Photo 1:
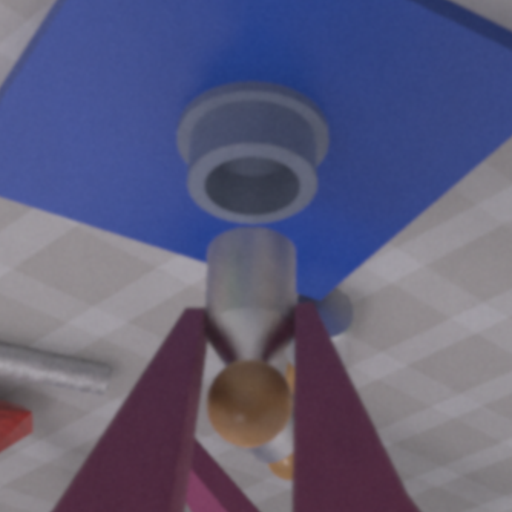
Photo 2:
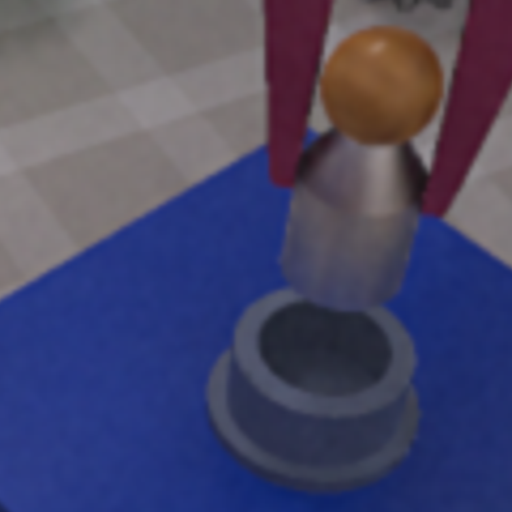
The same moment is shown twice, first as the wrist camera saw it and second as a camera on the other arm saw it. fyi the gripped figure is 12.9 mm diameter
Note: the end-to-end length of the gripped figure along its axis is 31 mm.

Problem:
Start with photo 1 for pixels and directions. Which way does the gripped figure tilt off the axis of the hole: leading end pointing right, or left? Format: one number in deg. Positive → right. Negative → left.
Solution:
0

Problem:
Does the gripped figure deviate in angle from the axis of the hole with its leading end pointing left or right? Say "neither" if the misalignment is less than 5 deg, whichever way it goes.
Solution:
neither

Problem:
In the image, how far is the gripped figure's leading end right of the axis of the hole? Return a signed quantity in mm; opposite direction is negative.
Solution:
0.0

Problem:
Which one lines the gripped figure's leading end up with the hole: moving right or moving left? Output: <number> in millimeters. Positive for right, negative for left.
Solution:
0.0
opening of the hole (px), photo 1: (252, 186)
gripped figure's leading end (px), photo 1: (251, 250)
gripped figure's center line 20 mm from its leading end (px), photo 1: (250, 370)
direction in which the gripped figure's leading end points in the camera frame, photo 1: [-0.05, -0.78, 0.62]
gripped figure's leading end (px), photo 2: (341, 270)
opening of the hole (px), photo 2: (324, 346)
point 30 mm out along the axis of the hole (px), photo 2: (370, 139)
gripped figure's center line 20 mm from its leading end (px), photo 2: (373, 125)
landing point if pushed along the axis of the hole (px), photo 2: (324, 346)
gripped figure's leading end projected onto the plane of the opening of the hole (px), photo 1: (252, 186)
